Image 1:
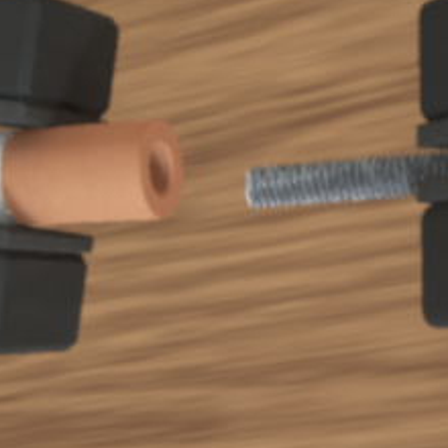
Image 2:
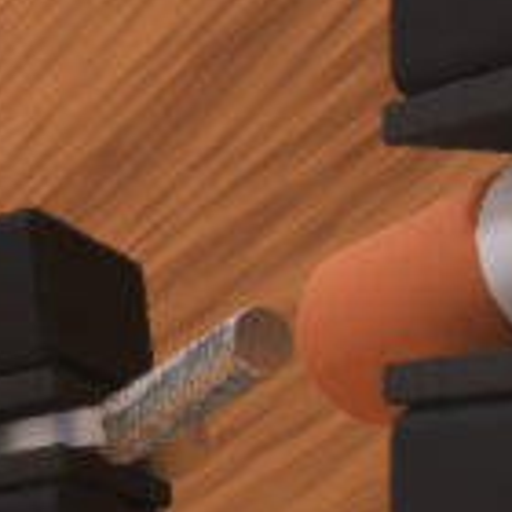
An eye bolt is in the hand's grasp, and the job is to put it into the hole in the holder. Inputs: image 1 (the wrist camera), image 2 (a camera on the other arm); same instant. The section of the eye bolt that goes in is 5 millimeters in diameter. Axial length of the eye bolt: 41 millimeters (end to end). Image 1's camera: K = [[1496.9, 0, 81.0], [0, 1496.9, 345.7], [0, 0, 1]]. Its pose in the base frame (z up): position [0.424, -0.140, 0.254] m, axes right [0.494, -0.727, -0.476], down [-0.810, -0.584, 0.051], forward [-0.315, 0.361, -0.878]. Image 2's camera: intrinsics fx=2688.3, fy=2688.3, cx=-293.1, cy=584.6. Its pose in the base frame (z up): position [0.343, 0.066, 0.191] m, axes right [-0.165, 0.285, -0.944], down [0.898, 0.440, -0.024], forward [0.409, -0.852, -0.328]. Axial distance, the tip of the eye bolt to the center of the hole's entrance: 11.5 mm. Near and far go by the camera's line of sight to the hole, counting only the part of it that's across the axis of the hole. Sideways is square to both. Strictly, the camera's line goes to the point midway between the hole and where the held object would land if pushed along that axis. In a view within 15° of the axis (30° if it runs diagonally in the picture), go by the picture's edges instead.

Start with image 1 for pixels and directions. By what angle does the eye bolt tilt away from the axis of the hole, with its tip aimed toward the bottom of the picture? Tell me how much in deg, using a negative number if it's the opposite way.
1.1
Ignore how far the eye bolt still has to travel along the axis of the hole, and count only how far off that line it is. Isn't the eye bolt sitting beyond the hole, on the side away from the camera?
No
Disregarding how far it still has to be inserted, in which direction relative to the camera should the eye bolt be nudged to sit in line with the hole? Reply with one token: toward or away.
away
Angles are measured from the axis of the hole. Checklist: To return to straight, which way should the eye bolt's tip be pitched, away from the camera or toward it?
The tip should be pitched 5.7° away from the camera.
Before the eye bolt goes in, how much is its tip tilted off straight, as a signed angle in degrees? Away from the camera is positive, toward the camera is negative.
-5.7°
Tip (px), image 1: x=251, y=187
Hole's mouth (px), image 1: x=161, y=169
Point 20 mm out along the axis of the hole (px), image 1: x=326, y=158
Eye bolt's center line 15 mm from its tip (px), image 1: x=385, y=177
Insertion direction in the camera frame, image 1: [-0.87, 0.00, 0.49]
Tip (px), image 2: x=262, y=339
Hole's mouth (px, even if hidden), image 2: x=376, y=335
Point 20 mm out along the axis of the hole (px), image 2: x=213, y=408
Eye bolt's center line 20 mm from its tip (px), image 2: x=143, y=415
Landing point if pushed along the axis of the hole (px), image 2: x=359, y=292
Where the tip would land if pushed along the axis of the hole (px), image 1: x=158, y=192
